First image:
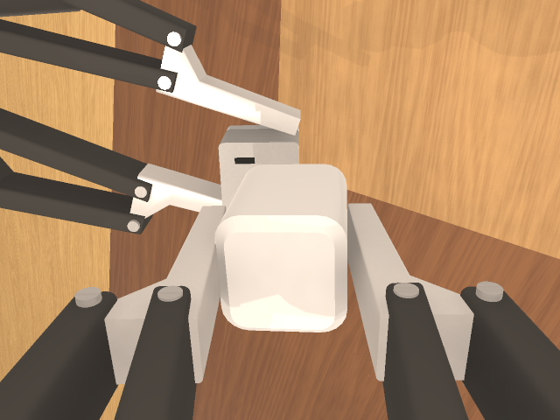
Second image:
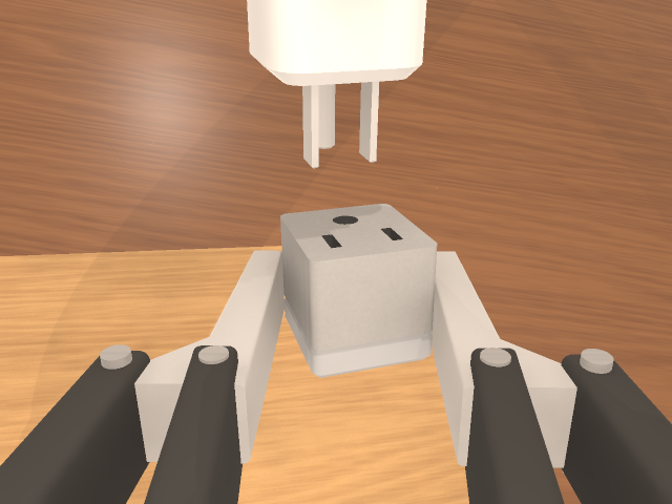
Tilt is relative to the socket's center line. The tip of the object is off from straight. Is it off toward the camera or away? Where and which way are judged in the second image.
away
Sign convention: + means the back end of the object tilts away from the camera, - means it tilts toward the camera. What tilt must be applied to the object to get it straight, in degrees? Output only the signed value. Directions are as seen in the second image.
+4
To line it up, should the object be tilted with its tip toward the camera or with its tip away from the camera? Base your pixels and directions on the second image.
Tilt it 4° with its tip toward the camera.
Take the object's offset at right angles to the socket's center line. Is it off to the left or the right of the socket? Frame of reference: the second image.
left
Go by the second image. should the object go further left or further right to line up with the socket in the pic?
further right
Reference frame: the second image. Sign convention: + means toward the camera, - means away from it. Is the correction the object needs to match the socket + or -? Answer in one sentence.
The correction is +.
